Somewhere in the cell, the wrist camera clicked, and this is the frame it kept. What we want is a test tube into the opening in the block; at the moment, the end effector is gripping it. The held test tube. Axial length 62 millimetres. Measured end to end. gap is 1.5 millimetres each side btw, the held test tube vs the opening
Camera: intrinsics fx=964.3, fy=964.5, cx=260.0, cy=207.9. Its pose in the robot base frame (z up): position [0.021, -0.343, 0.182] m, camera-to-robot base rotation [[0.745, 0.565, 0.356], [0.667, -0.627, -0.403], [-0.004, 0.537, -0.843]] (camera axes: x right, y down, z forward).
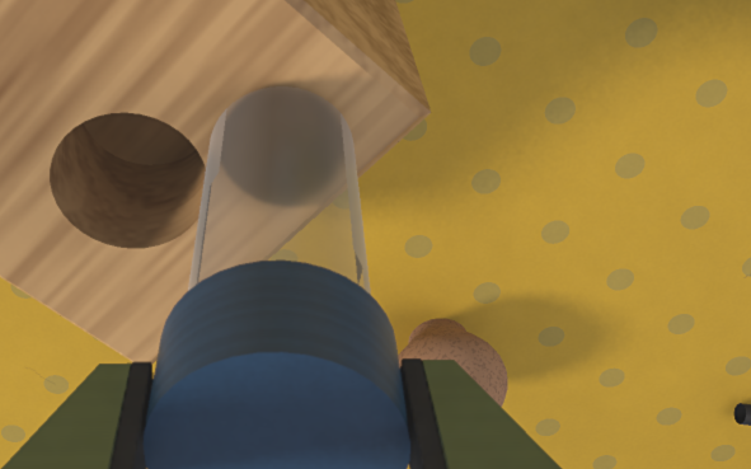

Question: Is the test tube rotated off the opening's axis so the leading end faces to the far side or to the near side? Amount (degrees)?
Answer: 0.2 deg to the near side

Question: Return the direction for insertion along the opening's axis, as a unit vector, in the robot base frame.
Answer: [0.00, 0.00, -1.00]

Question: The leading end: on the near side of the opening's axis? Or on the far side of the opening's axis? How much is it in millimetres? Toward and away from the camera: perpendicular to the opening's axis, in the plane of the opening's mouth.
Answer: 9.4 mm to the near side

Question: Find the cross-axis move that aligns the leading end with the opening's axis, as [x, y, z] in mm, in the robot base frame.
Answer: [-13.6, -20.9, 0.0]

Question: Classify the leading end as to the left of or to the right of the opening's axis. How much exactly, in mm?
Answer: 23.0 mm right

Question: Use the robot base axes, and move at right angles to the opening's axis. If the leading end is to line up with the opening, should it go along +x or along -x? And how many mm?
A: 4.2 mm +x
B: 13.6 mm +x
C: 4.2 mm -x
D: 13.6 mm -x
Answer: D

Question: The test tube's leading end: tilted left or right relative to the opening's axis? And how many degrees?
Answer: 1.3 deg right

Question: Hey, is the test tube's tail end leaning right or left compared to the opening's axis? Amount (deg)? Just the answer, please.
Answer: 1.3 deg left

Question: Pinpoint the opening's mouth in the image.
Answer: (129, 183)

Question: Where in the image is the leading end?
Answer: (281, 149)

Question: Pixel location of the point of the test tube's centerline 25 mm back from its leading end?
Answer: (279, 240)

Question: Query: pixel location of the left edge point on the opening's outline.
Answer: (49, 175)

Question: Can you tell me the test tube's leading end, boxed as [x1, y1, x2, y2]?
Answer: [217, 90, 345, 203]

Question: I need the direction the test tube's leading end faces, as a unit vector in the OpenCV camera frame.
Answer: [0.03, -0.54, 0.84]

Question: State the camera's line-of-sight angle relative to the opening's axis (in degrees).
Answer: 31.9

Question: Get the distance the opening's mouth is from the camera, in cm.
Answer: 15.4 cm

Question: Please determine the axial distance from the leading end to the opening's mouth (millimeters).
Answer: 0.4

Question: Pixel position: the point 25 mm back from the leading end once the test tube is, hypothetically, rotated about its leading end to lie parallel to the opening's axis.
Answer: (284, 240)

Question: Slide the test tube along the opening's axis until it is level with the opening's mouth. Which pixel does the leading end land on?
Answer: (281, 147)
